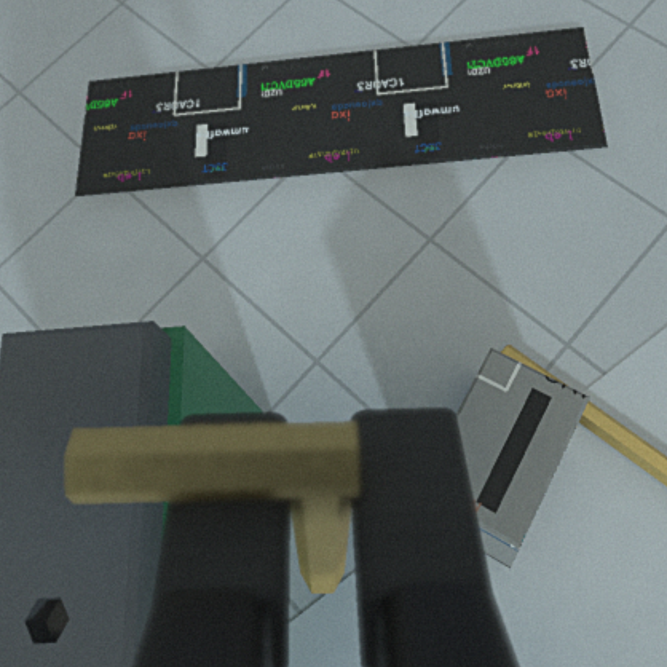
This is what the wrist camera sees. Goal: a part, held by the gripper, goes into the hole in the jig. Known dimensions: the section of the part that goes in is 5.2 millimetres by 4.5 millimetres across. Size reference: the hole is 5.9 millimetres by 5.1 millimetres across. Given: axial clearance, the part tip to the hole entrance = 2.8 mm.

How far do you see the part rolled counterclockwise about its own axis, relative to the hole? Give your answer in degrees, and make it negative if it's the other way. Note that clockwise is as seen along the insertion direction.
0

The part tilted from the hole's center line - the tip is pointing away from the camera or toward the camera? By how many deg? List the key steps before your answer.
Tip at (322, 573)
50 mm back along its center line: (319, 455)
If it were straight, that would be at (208, 519)
The difference has a component of 97.0 px toward the camera
At about 14.27 px/mm, that's 97.0 / 14.27 = 6.8 mm
Its back end leans asin(6.8 / 50) = 8° that way, so its tip points away from the camera
Answer: 8 degrees away

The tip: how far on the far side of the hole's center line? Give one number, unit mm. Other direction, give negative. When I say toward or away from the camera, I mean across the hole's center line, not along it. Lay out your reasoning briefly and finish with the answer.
Tip at (322, 573), hole at (46, 620)
Gap along the axis ≈ 2.8 mm
Pushed straight in, it lands at (326, 574)
Its miss has a component of 265.3 px toward the camera
Scale that way ≈ 7.89 px/mm
Offset = 265.3 / 7.89 = 33.6 mm
Answer: -33.6

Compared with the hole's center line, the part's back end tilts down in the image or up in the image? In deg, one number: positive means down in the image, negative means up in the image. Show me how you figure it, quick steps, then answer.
Tip at (322, 573)
50 mm back along its center line: (319, 455)
If it were straight, that would be at (208, 519)
The difference has a component of 79.3 px up in the image
At about 15.37 px/mm, that's 79.3 / 15.37 = 5.2 mm
Its back end leans asin(5.2 / 50) = 6° that way, so its tip points down in the image
Answer: -6

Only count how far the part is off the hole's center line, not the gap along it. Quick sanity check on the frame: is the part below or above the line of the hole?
Above

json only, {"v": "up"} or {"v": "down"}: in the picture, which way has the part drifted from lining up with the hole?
{"v": "up"}

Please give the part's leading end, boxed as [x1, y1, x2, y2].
[301, 552, 343, 594]

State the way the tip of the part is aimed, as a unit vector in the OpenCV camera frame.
[0.00, 0.53, 0.85]

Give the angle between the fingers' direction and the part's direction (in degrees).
63

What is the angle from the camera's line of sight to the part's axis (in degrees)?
9

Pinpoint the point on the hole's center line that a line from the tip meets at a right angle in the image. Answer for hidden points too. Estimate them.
(36, 619)

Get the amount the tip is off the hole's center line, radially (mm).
35.0
